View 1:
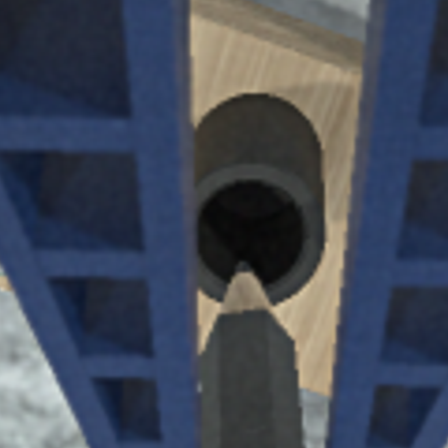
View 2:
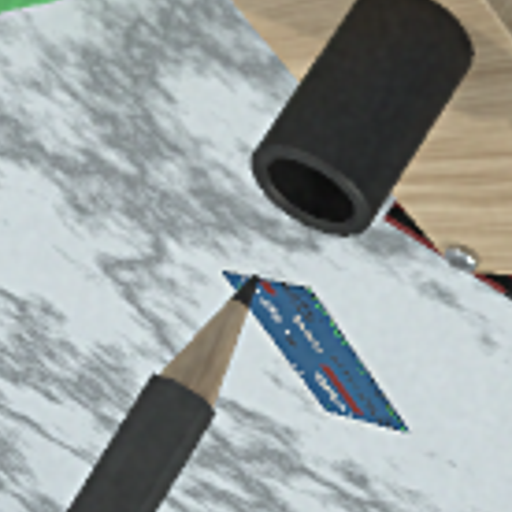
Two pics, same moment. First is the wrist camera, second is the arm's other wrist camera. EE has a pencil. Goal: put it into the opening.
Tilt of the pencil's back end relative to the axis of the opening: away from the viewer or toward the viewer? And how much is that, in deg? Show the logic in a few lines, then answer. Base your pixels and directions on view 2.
If it were straight, the pencil would be seen about 67° from end-on
It's seen about 73° from end-on
Its back end leans 73 - 67 = 6° away from the viewer, so its leading end points toward the viewer
Answer: 6° away

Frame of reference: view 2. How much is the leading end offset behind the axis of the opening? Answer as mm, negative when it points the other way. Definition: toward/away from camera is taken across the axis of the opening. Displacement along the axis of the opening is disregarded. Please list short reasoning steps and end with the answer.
View 2: leading end at [256, 276], opening at [308, 193]
View 1: leading end at [243, 265], opening at [249, 237]
Let g be the gap along the axis, d the offset away from view 2's camera, and s the offset to the right in view 2
s ≈ 0.2 mm
In view 2 it looks 12.4 mm out along the axis: 0.89 g + 0.45 d = 12.4
In view 1 it looks 3.0 mm out along the axis: 0.34 g + 0.9 d - 0.28 s = 3.0
Solving: g = 15.1 mm, d = -2.3 mm
Answer: -2.3
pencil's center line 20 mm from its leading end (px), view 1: [248, 355]
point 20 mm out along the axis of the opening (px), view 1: [244, 301]
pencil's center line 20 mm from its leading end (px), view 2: [177, 404]
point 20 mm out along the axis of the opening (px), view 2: [232, 310]
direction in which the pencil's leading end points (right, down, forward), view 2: [0.52, -0.84, 0.16]
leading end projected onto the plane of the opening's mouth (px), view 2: [314, 188]
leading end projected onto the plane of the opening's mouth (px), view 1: [247, 219]

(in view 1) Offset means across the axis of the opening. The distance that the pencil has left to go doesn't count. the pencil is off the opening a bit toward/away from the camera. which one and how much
toward, 2.2 mm
